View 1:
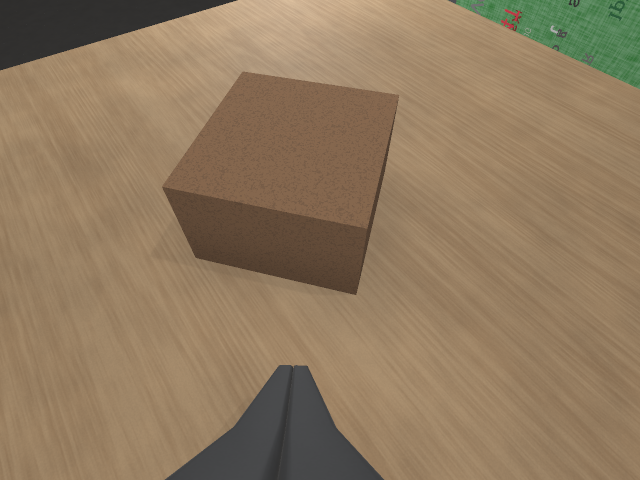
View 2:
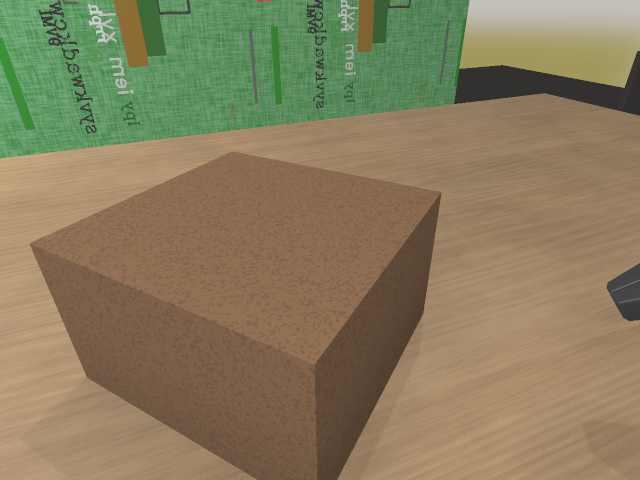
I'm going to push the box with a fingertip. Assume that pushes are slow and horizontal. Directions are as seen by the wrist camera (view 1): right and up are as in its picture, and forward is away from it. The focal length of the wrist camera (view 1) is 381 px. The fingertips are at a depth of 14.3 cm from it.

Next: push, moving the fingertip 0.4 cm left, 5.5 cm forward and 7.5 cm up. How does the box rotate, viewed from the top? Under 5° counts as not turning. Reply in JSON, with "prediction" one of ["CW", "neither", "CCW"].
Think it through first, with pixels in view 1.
The push goes from [293, 372] to [293, 190].
In view 1, it goes mostly up.
The center of mass is at [296, 177]. Projected to the push's height, it's at [295, 162].
The push's line passes through the center of mass.
Pushing up, through the center of mass, slides it with almost no turn.
Answer: {"prediction": "neither"}

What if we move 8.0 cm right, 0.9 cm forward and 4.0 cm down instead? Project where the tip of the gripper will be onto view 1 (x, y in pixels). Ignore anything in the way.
[495, 465]

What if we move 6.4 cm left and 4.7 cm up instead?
[123, 246]

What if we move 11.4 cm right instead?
[597, 372]

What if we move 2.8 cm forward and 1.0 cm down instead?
[297, 374]

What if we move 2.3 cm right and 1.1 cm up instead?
[354, 342]

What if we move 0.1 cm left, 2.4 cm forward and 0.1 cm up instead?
[294, 351]
